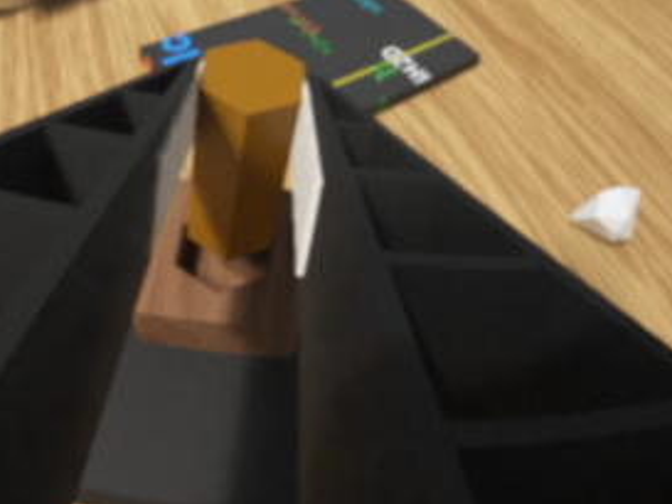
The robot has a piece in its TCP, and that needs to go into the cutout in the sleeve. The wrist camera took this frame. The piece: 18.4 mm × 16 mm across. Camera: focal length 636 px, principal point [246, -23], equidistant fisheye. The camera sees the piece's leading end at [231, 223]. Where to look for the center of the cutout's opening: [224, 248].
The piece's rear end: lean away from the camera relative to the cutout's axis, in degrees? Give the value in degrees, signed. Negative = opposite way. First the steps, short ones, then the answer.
Bottom at [231, 223]
30 mm back along its center line: [246, 117]
If it were straight, that would be at [234, 116]
The difference has a component of 0.8 px toward the camera
At about 4.15 px/mm, that's 0.8 / 4.15 = 0.2 mm
Its rear end leans asin(0.2 / 30) = 0° that way
So: 0
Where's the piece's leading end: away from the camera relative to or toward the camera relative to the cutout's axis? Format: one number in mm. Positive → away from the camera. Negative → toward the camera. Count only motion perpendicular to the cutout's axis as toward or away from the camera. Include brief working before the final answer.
Bottom at [231, 223], cutout at [224, 248]
Gap along the axis ≈ 4.8 mm
Pushed straight in, it lands at [230, 237]
Its miss has a component of 10.9 px away from the camera
Scale that way ≈ 3.97 px/mm
Offset = 10.9 / 3.97 = 2.7 mm
So: 2.7
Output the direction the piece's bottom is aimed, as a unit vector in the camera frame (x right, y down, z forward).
[-0.10, 0.85, 0.52]
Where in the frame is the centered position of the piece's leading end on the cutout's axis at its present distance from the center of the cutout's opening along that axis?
[224, 234]
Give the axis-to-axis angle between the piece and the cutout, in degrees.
4
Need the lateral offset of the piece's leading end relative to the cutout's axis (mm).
3.0
